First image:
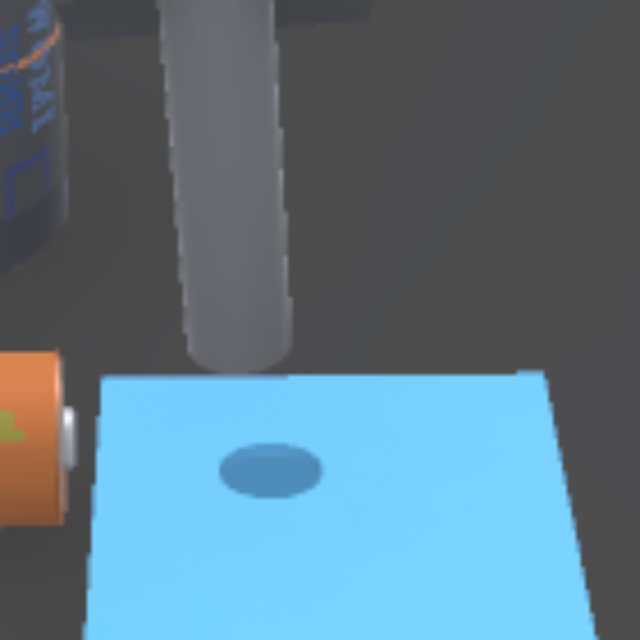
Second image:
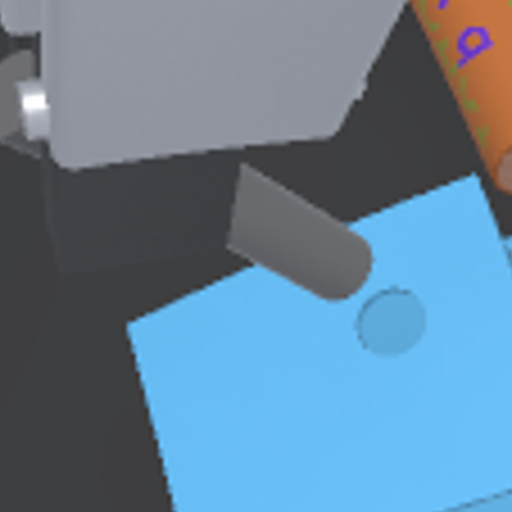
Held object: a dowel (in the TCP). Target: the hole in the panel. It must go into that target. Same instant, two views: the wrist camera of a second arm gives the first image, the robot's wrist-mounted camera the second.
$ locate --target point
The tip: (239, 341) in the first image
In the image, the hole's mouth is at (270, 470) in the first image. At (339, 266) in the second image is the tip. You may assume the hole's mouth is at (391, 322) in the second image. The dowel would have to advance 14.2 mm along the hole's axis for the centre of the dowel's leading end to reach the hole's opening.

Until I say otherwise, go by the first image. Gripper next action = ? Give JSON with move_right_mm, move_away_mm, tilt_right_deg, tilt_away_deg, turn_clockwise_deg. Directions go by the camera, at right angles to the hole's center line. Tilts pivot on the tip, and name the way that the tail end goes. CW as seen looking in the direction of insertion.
{"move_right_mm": 2.9, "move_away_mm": 0.3, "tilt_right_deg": 3, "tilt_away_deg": 9, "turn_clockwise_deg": 0}
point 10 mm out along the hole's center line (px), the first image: (270, 379)
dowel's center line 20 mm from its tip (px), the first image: (226, 162)
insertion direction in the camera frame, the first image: [0.00, 0.85, 0.53]
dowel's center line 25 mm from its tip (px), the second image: (211, 193)
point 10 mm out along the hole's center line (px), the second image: (361, 296)
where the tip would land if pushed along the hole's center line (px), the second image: (383, 304)
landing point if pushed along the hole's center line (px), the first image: (240, 472)
